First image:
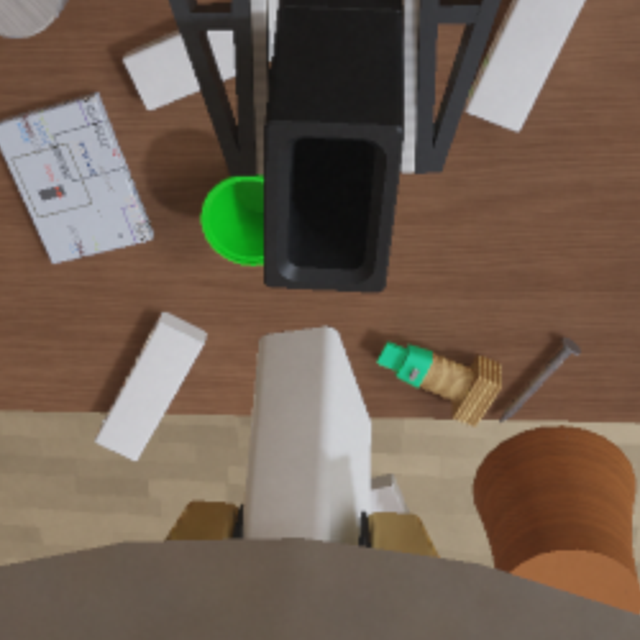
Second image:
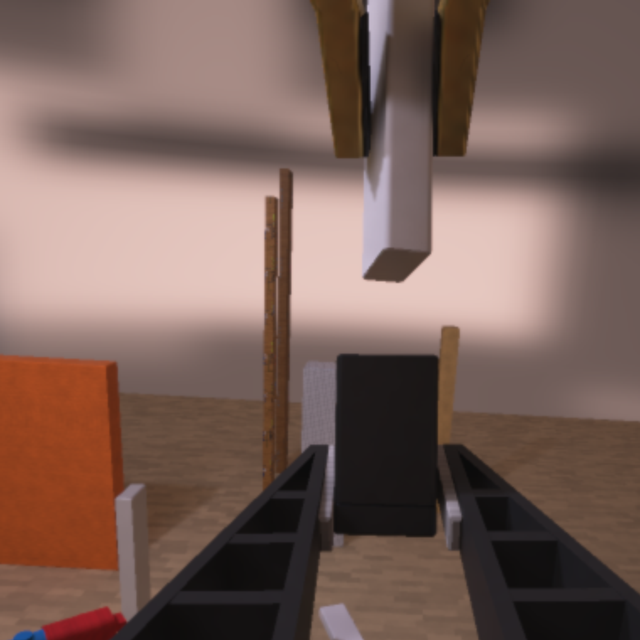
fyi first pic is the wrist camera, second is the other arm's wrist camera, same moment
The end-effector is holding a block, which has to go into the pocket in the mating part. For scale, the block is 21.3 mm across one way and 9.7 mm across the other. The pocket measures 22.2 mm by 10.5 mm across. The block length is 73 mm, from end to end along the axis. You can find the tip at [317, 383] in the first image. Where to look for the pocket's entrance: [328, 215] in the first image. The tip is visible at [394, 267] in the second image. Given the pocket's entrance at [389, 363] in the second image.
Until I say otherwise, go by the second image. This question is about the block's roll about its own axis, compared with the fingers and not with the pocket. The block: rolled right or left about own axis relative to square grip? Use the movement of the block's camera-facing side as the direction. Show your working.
Across its tip, its midline runs from [371, 265] to [417, 269]
Square in the fingers, that would run from [370, 267] to [418, 267]
So it's rolled about 16° right
Answer: right
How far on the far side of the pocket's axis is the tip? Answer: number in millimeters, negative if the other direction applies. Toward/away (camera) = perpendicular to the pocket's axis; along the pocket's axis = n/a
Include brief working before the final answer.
The second image: tip at [394, 267], pocket at [389, 363]
The first image: tip at [317, 383], pocket at [328, 215]
Let g be the gap along the axis, d the offset away from the second image's camera, and s the offset to the right in the second image
s ≈ 0.6 mm
In the second image it looks 19.7 mm out along the axis: 0.99 g - 0.11 d = 19.7
In the first image it looks 20.7 mm out along the axis: 0.67 g + 0.74 d + 0.02 s = 20.7
Solving: g = 20.9 mm, d = 9.0 mm
Answer: 9.0
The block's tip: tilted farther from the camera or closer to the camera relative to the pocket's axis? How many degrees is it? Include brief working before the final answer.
Tip at [394, 267]
50 mm back along its center line: [398, 36]
If it were straight, that would be at [398, 30]
The difference has a component of 5.6 px farther from the camera
At about 3.16 px/mm, that's 5.6 / 3.16 = 1.8 mm
Its rear end leans asin(1.8 / 50) = 2° that way, so its tip points closer to the camera
Answer: closer, 2°
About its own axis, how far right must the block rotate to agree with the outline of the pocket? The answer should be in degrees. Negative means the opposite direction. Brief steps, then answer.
Across its tip, its midline runs from [371, 265] to [417, 269]
Matched to the pocket, that would run from [370, 267] to [418, 267]
So it's rolled about 16° right
Answer: -16
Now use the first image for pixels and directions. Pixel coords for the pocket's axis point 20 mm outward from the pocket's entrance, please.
[323, 329]
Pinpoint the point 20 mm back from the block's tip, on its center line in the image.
[310, 521]
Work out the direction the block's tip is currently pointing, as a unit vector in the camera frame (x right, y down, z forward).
[0.07, -0.80, 0.59]
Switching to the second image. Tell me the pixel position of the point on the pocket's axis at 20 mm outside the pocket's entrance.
[391, 258]
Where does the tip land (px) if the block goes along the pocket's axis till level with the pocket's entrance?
[392, 368]
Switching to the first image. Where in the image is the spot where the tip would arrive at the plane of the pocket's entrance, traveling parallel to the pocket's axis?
[323, 265]
